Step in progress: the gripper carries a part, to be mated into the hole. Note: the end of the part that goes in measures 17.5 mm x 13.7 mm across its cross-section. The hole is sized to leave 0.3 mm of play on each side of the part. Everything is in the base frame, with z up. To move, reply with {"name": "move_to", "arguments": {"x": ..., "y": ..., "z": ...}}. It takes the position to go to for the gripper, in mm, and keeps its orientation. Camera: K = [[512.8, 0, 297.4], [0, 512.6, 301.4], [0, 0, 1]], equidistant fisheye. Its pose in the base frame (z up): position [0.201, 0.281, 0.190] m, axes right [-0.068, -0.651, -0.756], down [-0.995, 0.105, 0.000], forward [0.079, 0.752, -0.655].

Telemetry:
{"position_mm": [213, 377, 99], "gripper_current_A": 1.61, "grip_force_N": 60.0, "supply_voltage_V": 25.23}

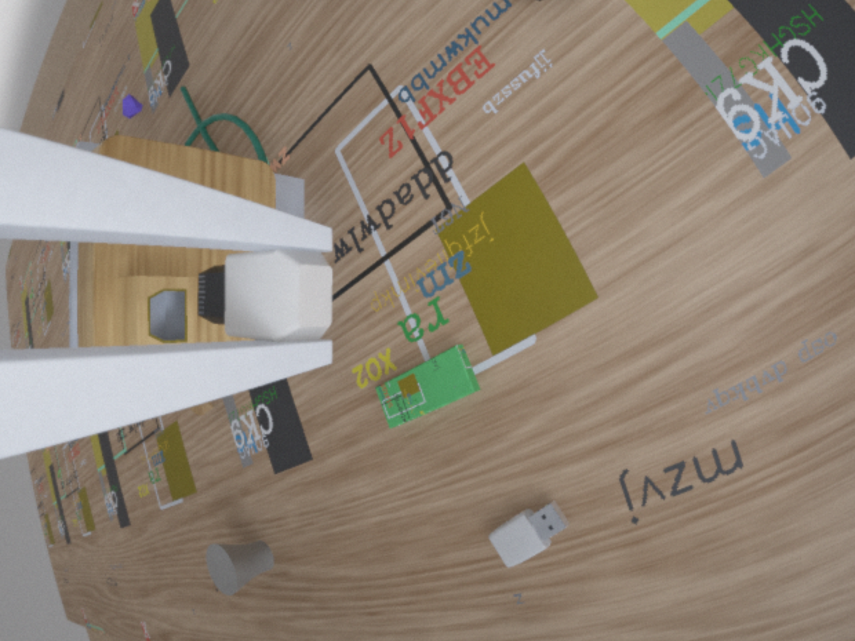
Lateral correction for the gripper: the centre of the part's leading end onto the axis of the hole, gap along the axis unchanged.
{"name": "move_to", "arguments": {"x": 206, "y": 378, "z": 96}}
